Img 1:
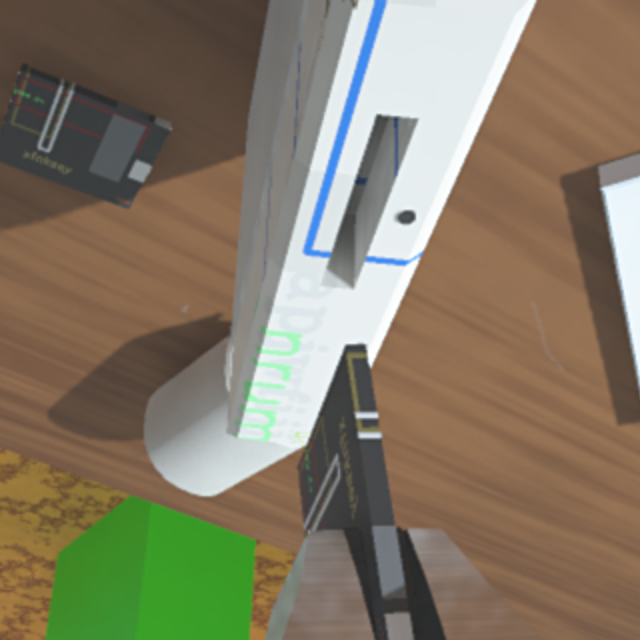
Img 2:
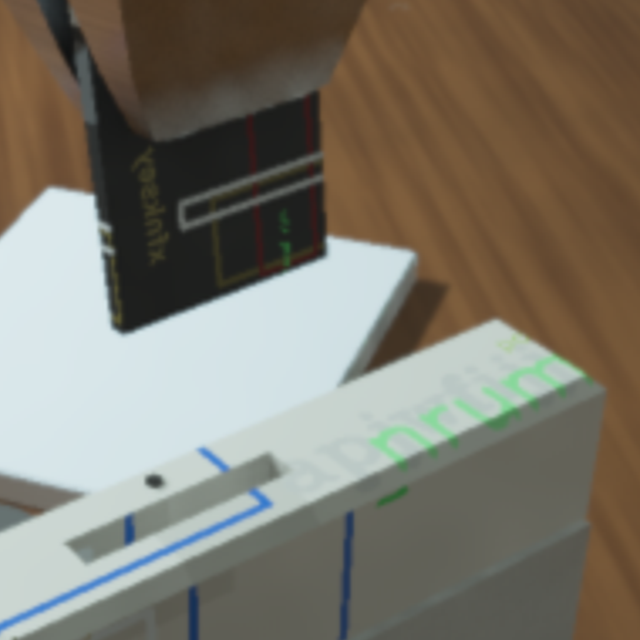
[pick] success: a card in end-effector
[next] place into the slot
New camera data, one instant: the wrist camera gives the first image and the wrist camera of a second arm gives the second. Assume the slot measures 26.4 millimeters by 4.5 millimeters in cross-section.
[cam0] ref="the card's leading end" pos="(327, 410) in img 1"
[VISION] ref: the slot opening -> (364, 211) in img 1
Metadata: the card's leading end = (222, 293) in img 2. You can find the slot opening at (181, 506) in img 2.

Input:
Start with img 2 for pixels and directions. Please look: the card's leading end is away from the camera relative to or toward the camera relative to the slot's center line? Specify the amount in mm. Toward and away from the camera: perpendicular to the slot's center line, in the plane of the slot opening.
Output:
Toward, 0.3 mm
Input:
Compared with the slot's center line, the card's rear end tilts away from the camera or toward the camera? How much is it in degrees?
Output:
Away, 7°
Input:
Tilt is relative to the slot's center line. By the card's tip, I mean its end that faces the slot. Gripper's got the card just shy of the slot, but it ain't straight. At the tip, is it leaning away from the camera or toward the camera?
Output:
Toward
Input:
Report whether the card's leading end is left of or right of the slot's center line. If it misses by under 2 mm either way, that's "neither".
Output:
Right
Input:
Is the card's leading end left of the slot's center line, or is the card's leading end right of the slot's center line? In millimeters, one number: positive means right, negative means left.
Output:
4.4
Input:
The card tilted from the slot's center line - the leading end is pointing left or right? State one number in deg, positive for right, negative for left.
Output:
4
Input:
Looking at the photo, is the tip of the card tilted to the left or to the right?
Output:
To the right.
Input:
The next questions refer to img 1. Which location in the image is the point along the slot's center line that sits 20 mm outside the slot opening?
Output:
(362, 351)
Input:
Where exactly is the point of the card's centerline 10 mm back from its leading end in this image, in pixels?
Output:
(338, 491)
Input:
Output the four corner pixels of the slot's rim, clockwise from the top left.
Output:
(376, 113), (419, 118), (354, 289), (319, 286)
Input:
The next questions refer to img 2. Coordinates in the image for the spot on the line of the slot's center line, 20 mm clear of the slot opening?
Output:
(177, 343)
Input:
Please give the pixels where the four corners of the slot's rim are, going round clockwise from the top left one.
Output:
(62, 542), (269, 451), (294, 471), (86, 565)
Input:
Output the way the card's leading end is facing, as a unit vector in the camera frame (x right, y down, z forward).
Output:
[0.10, 0.85, 0.52]
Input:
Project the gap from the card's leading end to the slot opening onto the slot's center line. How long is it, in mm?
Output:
25.7 mm
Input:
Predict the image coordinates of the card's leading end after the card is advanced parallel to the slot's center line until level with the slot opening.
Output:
(223, 507)
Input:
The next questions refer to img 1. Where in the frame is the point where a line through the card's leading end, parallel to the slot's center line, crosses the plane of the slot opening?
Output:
(333, 230)
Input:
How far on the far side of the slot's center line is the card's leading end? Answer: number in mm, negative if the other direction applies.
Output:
2.7
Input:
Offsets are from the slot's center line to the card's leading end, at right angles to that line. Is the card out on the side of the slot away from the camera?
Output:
Yes
